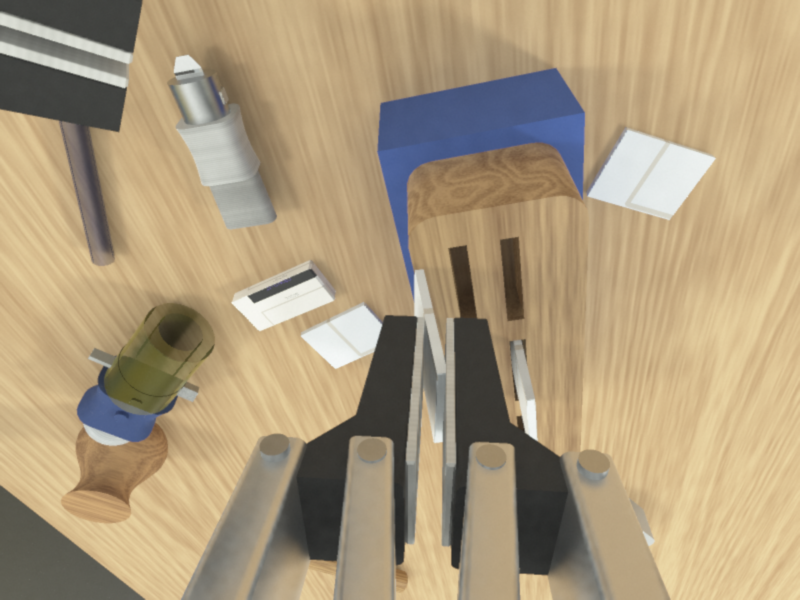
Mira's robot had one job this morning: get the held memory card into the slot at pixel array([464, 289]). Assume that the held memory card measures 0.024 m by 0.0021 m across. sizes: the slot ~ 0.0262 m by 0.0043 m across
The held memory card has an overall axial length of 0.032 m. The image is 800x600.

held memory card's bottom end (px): (418, 306)
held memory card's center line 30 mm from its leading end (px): (438, 403)
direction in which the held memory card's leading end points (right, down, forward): [-0.12, -0.67, 0.73]
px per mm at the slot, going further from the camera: 3.1

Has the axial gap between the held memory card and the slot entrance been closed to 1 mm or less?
yes
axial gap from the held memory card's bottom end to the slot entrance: 0.5 mm
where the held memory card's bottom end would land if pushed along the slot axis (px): (418, 304)

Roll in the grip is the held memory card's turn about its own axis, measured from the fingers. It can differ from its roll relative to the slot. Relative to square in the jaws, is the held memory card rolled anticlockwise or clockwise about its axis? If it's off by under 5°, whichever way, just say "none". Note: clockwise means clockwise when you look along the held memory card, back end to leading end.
none

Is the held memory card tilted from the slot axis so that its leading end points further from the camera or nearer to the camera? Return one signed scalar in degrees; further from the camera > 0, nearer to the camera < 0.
-2

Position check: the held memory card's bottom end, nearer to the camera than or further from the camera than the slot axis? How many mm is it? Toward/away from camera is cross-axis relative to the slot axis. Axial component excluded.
further, 3.8 mm

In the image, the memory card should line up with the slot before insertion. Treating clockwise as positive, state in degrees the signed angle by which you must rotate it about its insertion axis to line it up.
-10°

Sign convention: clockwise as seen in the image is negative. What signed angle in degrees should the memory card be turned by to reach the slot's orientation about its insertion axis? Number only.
10

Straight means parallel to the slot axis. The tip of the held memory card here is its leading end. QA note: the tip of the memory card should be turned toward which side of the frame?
Right

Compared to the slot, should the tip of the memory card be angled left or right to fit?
Right.
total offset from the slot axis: 12.2 mm
